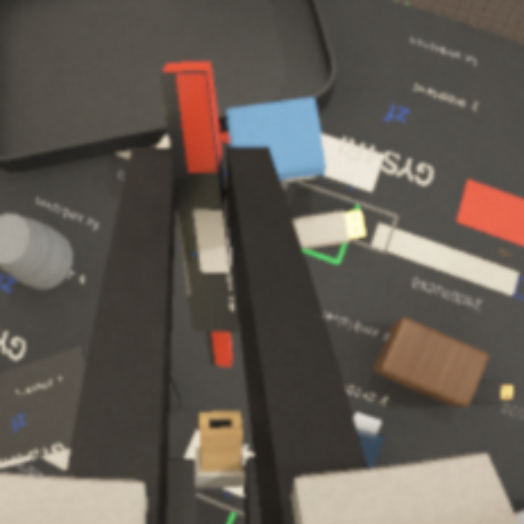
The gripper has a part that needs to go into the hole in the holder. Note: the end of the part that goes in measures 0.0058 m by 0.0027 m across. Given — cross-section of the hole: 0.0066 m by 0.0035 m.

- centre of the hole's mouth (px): (220, 423)
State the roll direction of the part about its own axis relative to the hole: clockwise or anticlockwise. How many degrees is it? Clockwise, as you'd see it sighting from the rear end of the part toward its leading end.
Hard to tell from this view: somewhere between 44 degrees clockwise and 8 degrees clockwise. I'd look again from closer, or from another side.
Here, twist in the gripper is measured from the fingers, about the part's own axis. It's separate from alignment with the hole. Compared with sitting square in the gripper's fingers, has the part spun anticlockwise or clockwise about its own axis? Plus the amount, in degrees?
Unclear from this view: probably between 32 degrees clockwise and 4 degrees anticlockwise. A closer look or another angle would help.
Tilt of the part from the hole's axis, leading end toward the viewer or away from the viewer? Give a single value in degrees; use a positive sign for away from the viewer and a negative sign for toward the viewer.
7
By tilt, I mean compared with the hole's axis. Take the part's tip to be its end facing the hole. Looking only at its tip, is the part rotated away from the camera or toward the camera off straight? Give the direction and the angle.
Away from the camera, 7°
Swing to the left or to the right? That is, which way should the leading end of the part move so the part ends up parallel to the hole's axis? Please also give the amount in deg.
5 degrees left
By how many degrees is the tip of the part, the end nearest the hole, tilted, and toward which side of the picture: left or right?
5° to the right
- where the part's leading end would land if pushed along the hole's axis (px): (220, 405)
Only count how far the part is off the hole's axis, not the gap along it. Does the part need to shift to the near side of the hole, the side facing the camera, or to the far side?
near
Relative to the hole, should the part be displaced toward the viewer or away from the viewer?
Toward the viewer
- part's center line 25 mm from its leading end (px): (213, 297)
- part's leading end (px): (221, 362)
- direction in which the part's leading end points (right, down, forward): [0.10, 0.84, 0.53]
